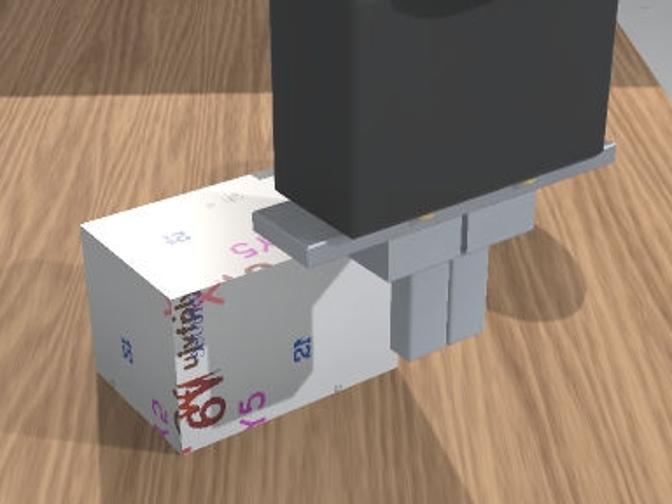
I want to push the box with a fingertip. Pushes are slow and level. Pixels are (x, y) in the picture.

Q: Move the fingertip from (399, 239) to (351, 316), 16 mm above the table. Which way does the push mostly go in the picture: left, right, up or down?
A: down

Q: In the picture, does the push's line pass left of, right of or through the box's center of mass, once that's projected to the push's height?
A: Right of it

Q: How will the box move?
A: It slides, and turns clockwise by about 10° (seen from above).
